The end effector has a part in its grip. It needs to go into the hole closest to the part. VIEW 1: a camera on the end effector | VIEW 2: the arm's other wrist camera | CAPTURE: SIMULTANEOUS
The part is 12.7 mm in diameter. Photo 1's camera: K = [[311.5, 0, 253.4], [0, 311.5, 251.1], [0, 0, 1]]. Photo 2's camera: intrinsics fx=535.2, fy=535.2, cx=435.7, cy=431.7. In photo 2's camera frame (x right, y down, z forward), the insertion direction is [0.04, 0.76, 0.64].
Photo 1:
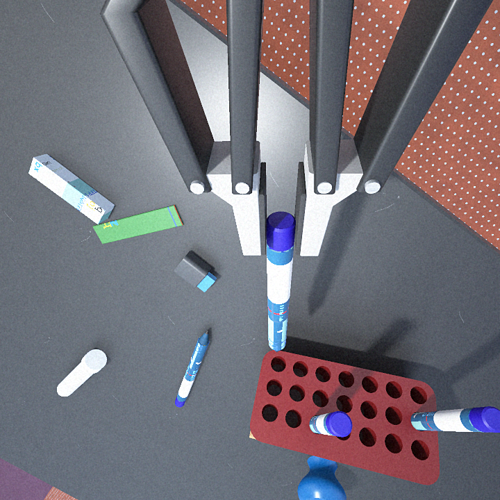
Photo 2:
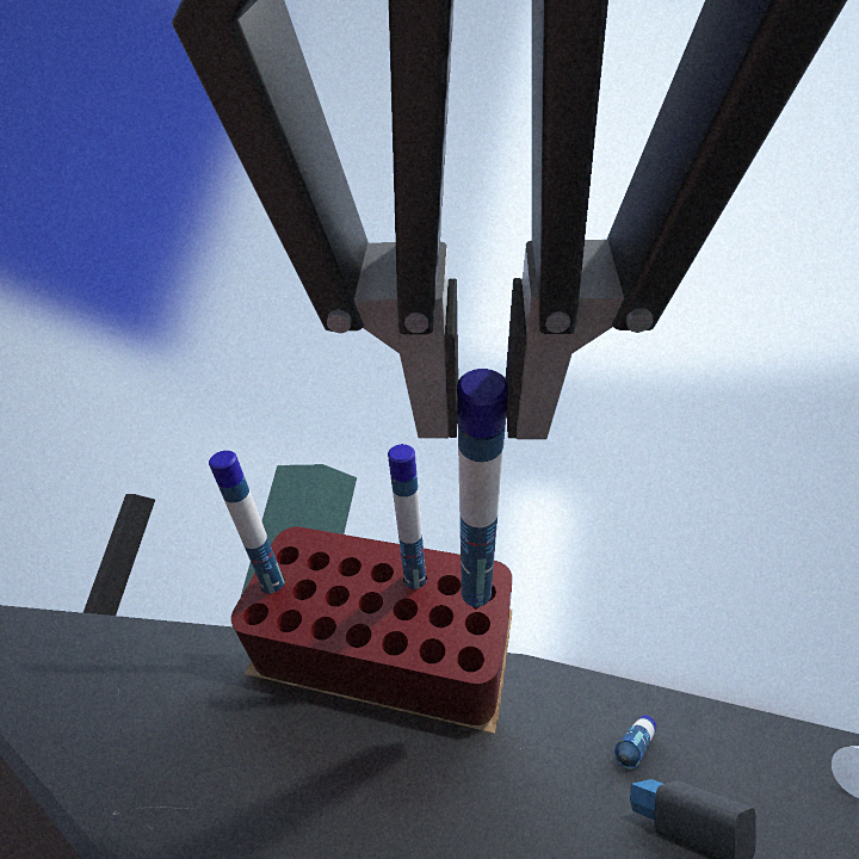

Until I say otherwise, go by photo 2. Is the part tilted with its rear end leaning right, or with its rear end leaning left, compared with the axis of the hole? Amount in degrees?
0 degrees

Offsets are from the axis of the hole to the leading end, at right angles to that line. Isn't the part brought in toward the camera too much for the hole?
Yes

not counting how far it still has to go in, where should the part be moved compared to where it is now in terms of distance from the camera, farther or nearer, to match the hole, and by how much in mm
farther, 1.1 mm

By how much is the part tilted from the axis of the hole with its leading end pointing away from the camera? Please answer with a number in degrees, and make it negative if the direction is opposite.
10

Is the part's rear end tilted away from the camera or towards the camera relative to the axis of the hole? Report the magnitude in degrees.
towards, 10 degrees
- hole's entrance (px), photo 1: (278, 364)
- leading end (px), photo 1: (276, 351)
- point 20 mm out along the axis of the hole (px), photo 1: (278, 359)
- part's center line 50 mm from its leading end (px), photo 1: (277, 321)
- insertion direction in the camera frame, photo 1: [0.05, 0.49, 0.87]
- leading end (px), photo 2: (475, 608)
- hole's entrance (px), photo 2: (470, 658)
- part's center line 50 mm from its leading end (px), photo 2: (477, 557)
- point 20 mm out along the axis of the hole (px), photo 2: (470, 638)
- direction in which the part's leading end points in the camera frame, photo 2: [0.04, 0.64, 0.77]
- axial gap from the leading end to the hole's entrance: 0.0486 m
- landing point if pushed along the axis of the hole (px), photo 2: (474, 661)
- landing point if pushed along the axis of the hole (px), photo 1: (276, 362)
